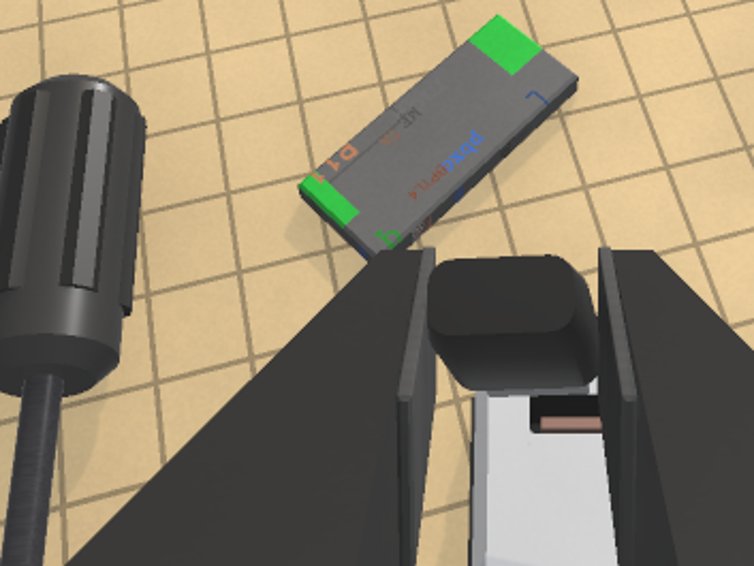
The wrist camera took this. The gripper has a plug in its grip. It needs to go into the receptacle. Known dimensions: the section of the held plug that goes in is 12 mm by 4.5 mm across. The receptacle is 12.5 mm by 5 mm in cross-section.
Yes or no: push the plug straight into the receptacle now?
No. Swing the plug's upper end 7 degrees to the right and 7 degrees further from the camera, pivoting on its tip. Move the plug 5.2 mm to the right and 0.5 mm further from the camera. Then push it straight in.
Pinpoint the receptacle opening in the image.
[578, 413]
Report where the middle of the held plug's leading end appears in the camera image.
[538, 376]
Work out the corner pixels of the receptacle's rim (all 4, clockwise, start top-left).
[529, 393], [627, 393], [629, 433], [529, 433]
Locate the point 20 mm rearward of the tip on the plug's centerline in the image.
[517, 331]
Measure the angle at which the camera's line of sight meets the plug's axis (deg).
14
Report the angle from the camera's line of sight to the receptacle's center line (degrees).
18
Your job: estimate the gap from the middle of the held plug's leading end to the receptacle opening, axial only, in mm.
13.5
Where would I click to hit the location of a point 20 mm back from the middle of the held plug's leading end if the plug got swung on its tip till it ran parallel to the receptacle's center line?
[541, 310]
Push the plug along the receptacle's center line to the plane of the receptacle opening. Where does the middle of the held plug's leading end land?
[537, 413]
